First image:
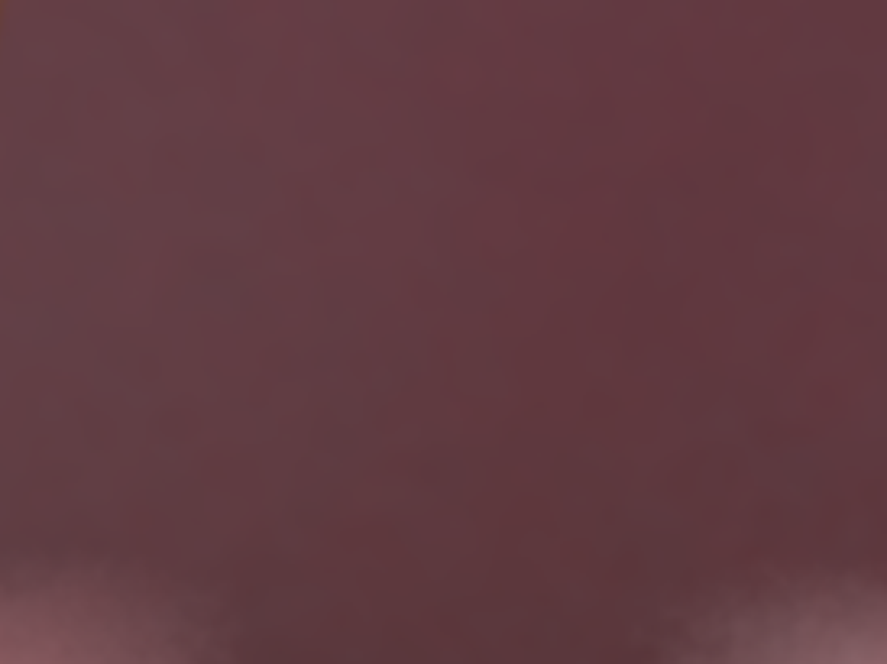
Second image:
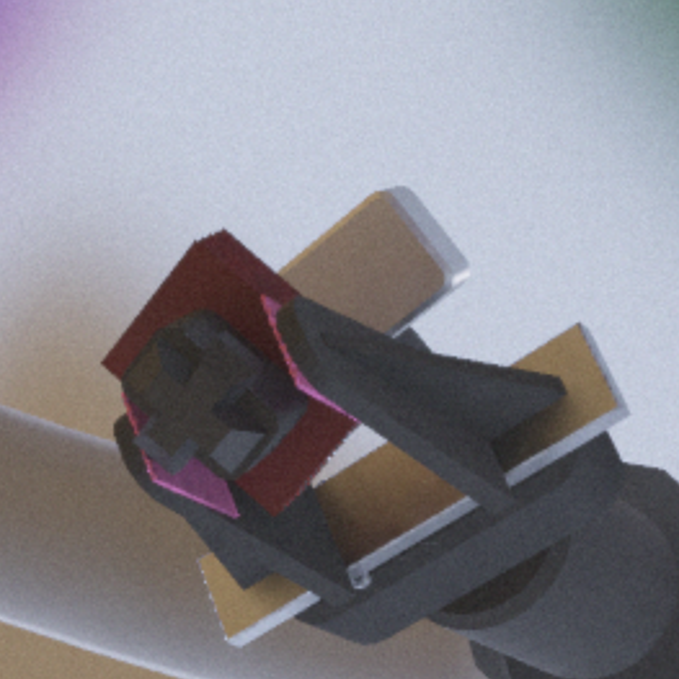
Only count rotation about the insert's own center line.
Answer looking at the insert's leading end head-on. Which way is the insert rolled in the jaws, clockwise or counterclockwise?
Counterclockwise
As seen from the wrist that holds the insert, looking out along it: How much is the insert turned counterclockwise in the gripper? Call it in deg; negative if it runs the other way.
-16
